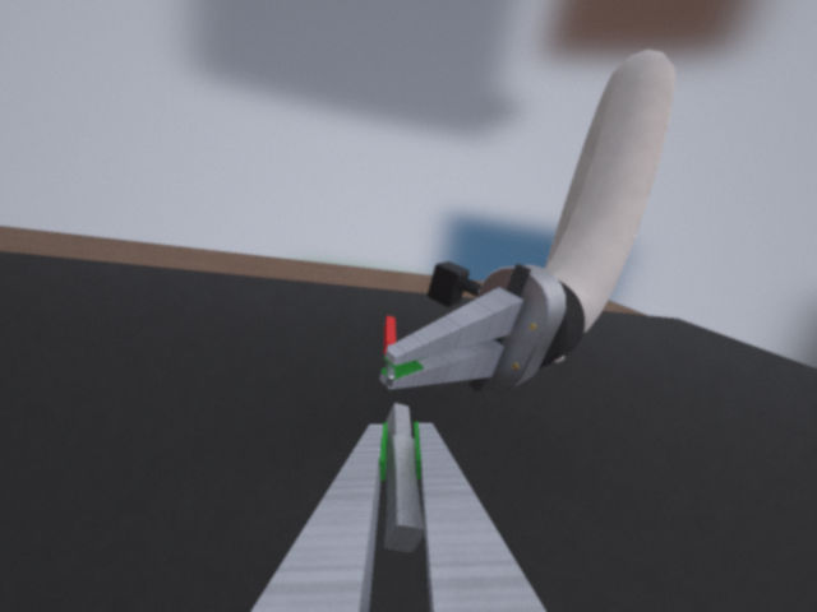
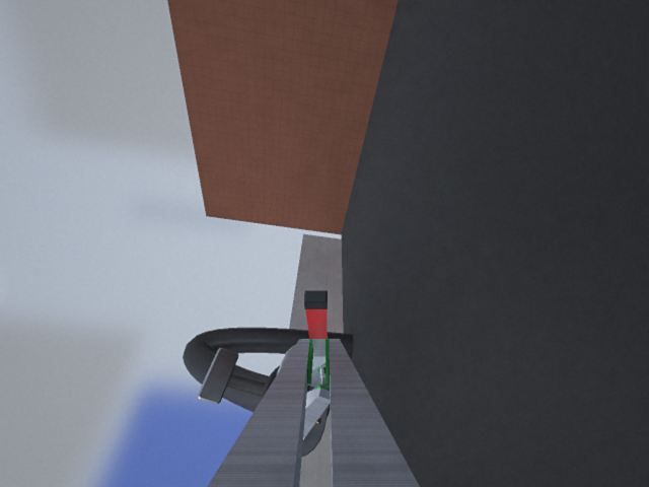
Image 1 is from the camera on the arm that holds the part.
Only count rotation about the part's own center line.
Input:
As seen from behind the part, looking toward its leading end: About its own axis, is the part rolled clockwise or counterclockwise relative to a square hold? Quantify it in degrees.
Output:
23.1 degrees clockwise
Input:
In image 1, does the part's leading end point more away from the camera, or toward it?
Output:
away
